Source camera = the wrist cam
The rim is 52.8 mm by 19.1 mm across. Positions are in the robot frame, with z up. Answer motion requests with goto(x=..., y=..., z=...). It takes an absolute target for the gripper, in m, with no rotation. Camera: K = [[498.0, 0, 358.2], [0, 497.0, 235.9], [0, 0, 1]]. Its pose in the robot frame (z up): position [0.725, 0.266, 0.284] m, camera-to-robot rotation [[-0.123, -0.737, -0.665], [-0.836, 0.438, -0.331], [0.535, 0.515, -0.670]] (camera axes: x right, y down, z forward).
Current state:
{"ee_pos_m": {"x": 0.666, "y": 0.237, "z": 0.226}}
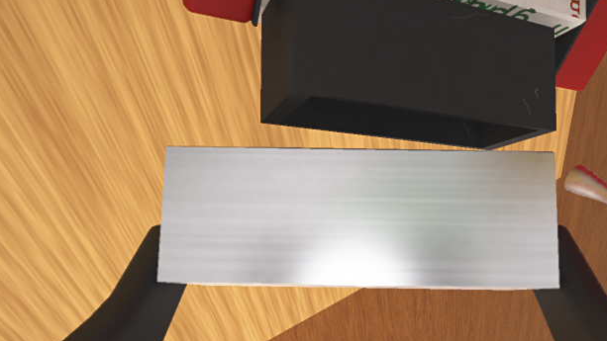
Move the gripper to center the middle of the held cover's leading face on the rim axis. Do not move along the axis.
goto(x=0.661, y=0.227, z=0.228)
